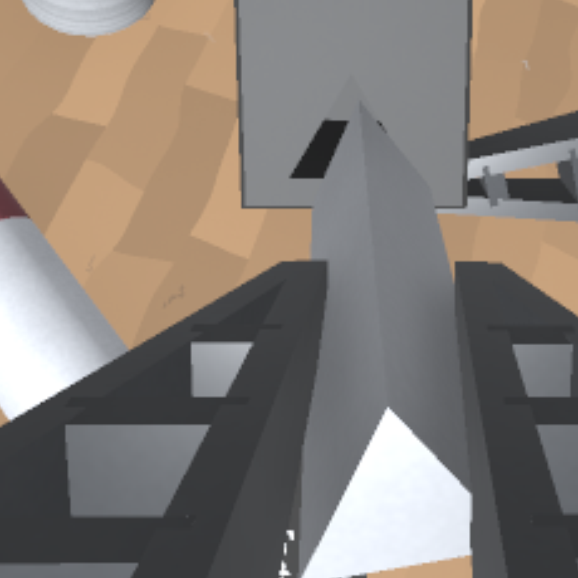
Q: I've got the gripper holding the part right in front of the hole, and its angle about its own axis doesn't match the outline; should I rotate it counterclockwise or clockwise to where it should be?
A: Rotate it 7° clockwise.

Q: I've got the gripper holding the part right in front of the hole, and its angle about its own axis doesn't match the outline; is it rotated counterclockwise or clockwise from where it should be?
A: It's rotated 7° counterclockwise from where it should be.

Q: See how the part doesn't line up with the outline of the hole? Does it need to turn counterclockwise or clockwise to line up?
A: clockwise

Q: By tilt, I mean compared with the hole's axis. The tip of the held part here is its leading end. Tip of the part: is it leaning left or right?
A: Left.

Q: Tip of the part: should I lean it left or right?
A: Right.

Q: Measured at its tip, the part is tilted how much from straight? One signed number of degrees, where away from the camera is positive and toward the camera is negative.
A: -5°

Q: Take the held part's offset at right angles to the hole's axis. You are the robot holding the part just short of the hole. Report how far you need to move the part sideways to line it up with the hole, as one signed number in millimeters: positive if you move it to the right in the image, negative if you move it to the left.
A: -2.2 mm

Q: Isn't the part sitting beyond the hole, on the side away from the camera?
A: Yes

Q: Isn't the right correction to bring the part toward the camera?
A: Yes
